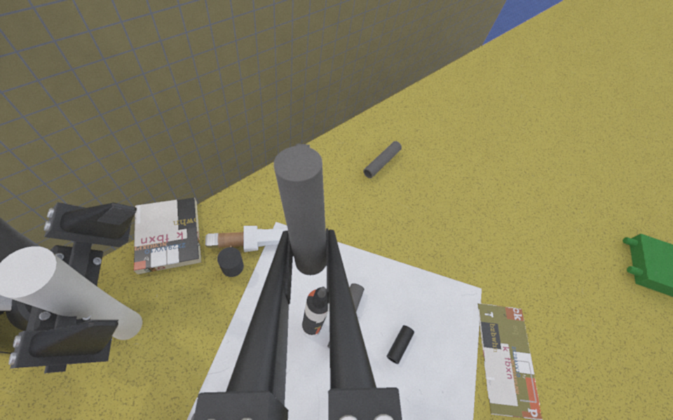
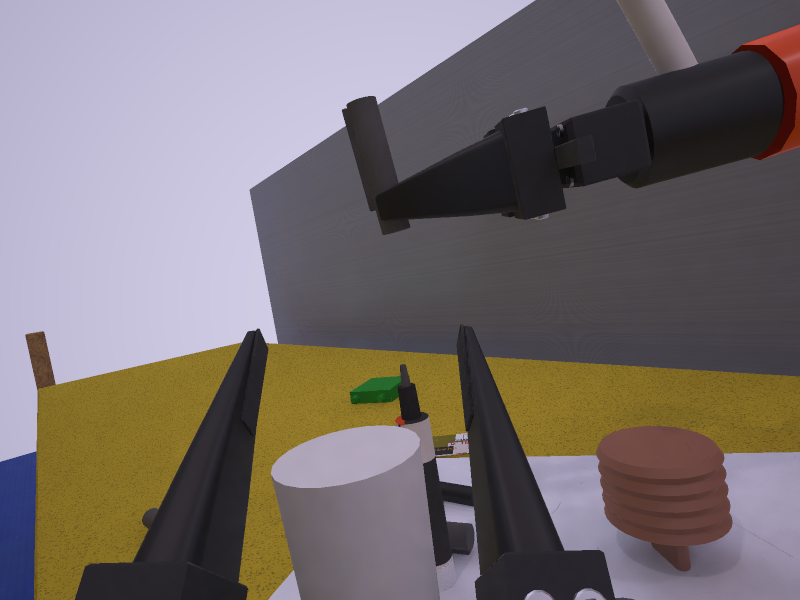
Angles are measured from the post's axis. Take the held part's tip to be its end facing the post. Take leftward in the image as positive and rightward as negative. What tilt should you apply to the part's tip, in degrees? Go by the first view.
8.3°
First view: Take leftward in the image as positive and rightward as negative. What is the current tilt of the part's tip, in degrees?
-8.3°
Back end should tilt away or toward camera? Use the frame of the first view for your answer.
toward
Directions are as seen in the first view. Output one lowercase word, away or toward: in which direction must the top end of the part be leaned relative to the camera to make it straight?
toward
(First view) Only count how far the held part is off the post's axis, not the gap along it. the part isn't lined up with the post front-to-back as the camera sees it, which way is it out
forward, toward the camera
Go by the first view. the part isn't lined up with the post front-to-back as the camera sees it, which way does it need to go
back, away from the camera
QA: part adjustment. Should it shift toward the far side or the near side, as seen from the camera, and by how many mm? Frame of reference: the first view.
Far side, 10 mm
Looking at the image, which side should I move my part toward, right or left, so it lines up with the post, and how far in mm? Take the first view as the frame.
Right, 9 mm
